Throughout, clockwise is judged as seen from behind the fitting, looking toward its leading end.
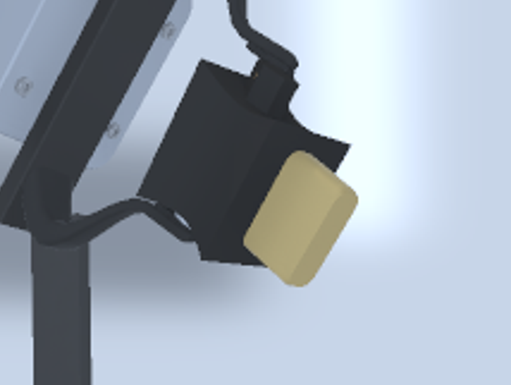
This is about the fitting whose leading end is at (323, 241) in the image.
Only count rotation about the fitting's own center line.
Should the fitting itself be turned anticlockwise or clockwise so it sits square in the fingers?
anticlockwise

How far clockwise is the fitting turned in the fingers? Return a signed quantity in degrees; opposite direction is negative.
11
